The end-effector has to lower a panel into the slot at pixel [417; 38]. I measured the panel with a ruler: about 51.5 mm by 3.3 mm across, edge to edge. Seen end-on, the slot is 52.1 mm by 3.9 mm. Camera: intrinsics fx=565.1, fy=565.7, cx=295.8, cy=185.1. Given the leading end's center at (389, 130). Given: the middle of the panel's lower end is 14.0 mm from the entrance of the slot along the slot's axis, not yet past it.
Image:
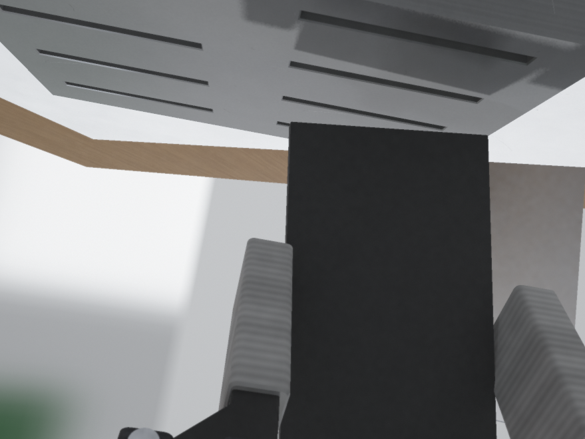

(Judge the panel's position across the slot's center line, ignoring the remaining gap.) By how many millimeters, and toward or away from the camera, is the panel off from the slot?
23.3 mm away from the camera.
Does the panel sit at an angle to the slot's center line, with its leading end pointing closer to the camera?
Yes
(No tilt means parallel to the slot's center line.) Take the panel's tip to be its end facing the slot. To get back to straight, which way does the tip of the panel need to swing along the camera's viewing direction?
Away from the camera
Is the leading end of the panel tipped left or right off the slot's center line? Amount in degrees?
Left, 7 deg
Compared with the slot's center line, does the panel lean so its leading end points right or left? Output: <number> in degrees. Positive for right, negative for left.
-7
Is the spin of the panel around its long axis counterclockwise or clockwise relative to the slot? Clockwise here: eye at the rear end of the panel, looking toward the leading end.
Clockwise
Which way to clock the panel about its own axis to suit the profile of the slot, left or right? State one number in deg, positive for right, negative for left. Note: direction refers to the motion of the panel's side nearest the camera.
-3
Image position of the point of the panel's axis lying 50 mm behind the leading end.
(389, 331)
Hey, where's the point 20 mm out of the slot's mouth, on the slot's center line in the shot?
(405, 125)
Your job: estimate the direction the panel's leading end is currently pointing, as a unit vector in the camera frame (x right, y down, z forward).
[0.03, -0.98, 0.17]
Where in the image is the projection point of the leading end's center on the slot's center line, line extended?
(409, 98)
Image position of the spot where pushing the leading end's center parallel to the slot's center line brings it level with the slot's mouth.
(396, 78)
